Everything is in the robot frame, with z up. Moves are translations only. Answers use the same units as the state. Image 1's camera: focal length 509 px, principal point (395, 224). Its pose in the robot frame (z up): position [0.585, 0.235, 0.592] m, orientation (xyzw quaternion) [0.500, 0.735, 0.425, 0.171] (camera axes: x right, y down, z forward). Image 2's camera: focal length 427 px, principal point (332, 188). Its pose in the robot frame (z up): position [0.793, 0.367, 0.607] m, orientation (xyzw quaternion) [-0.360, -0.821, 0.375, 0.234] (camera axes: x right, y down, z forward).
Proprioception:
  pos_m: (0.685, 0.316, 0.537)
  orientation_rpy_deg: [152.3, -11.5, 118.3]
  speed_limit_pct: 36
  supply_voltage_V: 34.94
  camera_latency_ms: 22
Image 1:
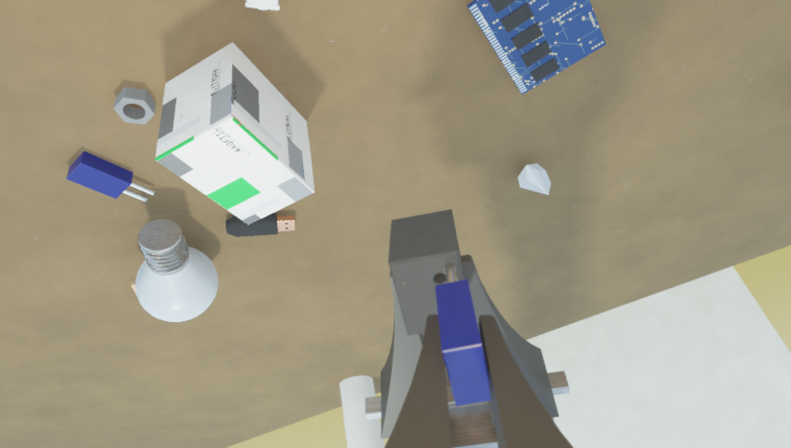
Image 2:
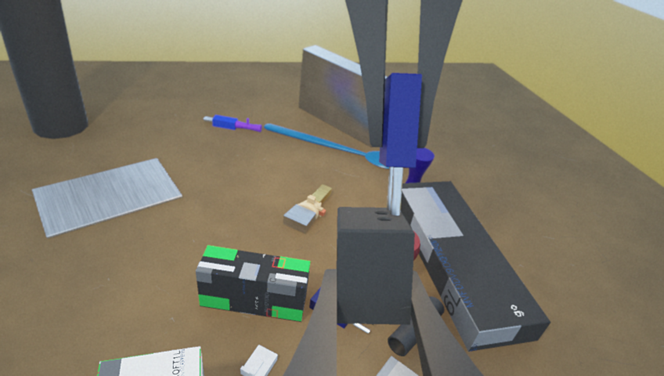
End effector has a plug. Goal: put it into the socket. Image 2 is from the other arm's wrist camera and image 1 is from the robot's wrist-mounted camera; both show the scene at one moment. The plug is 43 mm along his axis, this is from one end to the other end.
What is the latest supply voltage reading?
34.94 V

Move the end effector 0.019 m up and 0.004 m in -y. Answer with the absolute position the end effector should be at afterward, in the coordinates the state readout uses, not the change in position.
(0.685, 0.312, 0.556)
